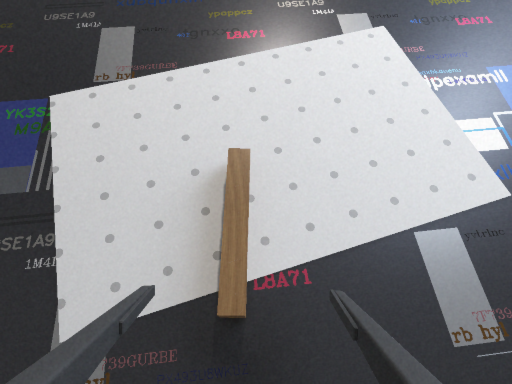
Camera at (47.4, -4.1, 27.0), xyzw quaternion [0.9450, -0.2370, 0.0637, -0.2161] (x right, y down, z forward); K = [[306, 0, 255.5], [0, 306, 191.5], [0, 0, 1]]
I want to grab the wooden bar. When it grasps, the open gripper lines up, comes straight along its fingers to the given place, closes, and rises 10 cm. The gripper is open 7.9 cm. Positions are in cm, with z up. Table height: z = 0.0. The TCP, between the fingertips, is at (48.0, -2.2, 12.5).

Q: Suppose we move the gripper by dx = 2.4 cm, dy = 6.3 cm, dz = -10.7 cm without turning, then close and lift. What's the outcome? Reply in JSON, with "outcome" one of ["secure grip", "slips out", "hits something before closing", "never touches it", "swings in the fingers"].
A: {"outcome": "secure grip"}

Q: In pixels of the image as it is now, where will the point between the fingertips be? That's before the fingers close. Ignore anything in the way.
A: (236, 229)
